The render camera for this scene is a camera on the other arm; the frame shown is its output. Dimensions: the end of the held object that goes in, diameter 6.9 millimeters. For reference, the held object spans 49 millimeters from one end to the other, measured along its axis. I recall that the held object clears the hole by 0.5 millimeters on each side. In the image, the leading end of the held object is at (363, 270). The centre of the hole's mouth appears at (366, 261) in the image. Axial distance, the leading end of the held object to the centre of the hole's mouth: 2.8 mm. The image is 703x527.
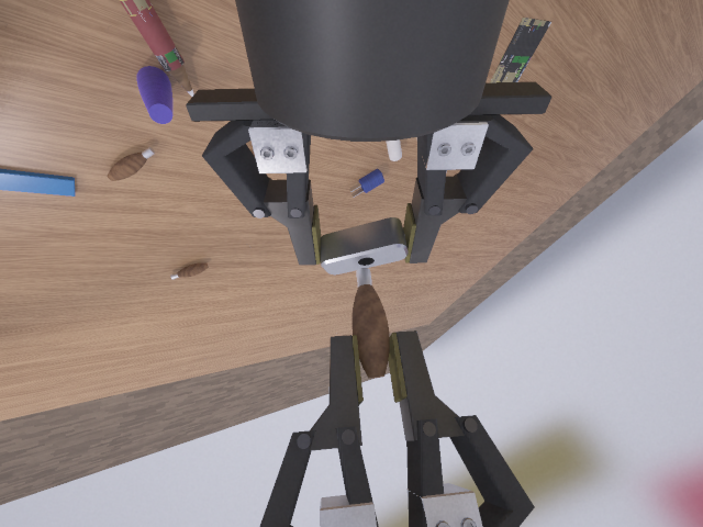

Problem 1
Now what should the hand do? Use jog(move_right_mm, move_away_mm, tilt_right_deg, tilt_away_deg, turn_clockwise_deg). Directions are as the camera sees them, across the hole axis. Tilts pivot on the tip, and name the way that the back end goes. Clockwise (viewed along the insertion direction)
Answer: jog(2.0, -3.9, 0, 0, 0)
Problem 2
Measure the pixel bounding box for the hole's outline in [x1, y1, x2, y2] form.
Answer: [358, 257, 374, 265]
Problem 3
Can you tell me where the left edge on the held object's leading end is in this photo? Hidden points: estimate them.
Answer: (356, 271)
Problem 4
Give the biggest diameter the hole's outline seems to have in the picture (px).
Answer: 16 px
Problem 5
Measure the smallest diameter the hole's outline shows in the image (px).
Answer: 8 px
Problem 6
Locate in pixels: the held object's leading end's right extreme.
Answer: (370, 270)
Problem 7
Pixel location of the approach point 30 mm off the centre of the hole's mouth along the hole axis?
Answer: (374, 322)
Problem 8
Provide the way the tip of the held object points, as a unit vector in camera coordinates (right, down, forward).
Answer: [-0.08, -0.87, 0.49]
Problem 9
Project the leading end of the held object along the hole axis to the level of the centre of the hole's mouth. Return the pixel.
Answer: (362, 265)
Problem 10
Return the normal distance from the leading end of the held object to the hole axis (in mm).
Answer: 4.4 mm
